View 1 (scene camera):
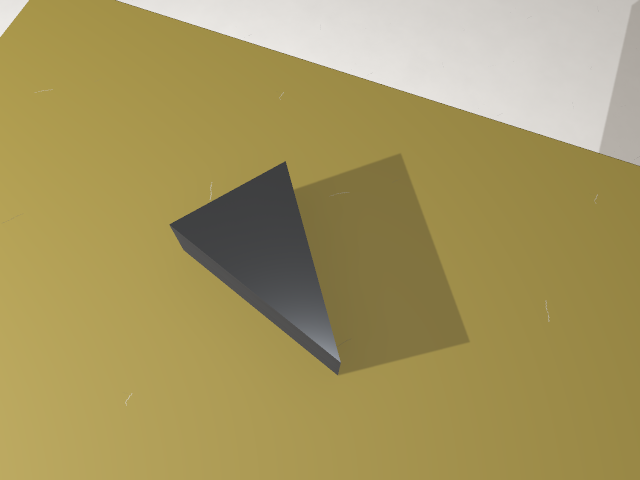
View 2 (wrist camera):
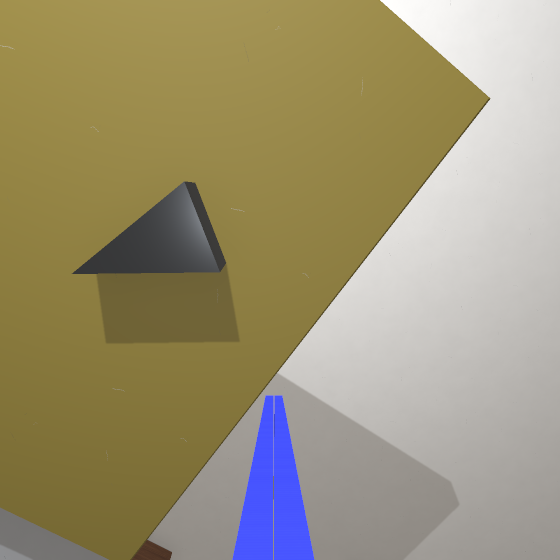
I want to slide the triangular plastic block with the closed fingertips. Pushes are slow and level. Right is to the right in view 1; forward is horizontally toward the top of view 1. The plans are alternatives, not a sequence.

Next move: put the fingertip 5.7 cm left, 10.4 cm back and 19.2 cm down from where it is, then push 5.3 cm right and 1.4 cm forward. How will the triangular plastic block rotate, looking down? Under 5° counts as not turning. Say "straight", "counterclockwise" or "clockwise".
clockwise

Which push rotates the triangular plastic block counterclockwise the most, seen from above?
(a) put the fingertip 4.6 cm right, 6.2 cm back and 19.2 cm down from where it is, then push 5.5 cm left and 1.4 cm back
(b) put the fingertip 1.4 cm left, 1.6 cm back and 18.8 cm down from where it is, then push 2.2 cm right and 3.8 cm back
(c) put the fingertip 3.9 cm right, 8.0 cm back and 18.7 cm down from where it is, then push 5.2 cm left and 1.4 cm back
(a)

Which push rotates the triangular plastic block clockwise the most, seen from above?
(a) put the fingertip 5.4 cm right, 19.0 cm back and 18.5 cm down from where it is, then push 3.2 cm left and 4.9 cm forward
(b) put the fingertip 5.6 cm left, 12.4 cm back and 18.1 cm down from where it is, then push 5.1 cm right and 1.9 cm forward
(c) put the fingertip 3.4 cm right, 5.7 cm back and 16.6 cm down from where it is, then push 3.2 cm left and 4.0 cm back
(c)

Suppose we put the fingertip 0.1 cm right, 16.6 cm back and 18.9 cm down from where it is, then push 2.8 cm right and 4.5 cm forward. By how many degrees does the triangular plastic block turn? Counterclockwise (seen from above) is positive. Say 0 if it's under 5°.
26

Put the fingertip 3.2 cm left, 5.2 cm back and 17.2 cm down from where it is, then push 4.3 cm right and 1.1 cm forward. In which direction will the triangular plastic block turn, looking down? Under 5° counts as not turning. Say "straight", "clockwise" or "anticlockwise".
clockwise

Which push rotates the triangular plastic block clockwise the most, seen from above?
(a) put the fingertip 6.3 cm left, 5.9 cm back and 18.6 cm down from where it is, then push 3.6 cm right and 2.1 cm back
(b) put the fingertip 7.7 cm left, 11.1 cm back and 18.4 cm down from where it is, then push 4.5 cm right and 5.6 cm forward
(b)

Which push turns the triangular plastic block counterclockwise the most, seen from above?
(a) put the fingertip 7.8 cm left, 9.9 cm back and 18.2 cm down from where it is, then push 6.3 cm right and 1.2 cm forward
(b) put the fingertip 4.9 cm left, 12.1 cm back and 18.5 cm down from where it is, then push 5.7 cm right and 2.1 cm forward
(b)
